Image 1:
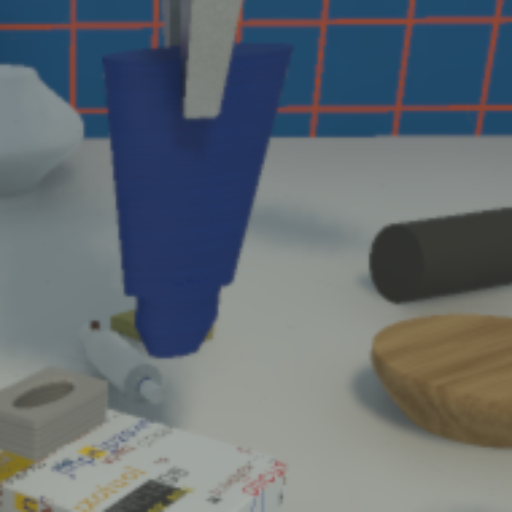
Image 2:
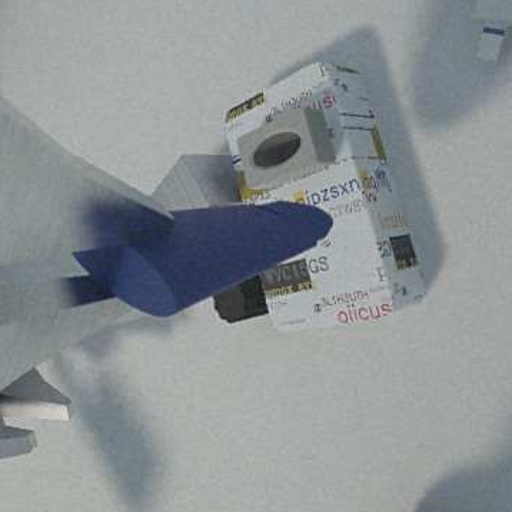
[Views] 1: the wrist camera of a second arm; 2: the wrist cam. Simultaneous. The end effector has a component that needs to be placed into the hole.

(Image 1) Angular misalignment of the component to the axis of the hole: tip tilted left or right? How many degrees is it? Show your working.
Tip at (173, 351)
50 mm back along its center line: (192, 138)
If it were straight, that would be at (184, 133)
The difference has a component of 7.0 px right
At about 4.71 px/mm, that's 7.0 / 4.71 = 1.5 mm
Its back end leans asin(1.5 / 50) = 2° that way, so its tip points left
=> 2° left

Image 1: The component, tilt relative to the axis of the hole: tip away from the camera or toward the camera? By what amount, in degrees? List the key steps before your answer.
If it were straight, the component would be seen about 69° from end-on
It's seen about 65° from end-on
Its back end leans 69 - 65 = 4° toward the camera, so its tip points away from the camera
=> 4° away

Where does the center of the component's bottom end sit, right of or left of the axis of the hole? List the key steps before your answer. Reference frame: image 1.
Tip at (173, 351), hole at (43, 391)
Gap along the axis ≈ 11.0 mm
Pushed straight in, it lands at (171, 394)
Its miss has a component of 127.8 px right
Scale that way ≈ 4.14 px/mm
Offset = 127.8 / 4.14 = 30.9 mm
=> right

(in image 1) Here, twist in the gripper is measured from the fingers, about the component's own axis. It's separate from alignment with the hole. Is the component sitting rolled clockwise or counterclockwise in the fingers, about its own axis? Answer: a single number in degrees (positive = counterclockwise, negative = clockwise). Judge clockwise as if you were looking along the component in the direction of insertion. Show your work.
Across its tip, its midline runs from (149, 355) to (197, 348)
Square in the fingers, that would run from (147, 351) to (200, 351)
So it's rolled about 17° counterclockwise
=> 17

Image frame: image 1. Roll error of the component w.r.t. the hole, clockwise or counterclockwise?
clockwise

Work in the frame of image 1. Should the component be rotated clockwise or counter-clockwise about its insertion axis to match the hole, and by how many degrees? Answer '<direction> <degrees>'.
counter-clockwise 33
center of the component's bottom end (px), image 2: (315, 216)
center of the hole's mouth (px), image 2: (274, 149)
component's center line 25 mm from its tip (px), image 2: (253, 230)
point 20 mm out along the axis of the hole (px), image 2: (231, 148)
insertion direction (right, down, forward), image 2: [0.74, 0.00, 0.68]
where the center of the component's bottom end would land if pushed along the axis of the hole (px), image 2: (337, 214)
